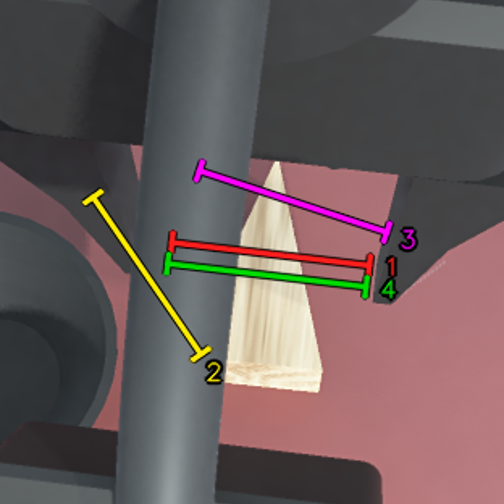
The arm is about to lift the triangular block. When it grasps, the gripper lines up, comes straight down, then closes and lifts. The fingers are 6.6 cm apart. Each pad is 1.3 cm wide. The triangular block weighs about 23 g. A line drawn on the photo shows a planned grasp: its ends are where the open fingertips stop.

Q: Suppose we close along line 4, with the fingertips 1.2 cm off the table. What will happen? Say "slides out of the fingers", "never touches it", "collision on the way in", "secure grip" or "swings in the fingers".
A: secure grip
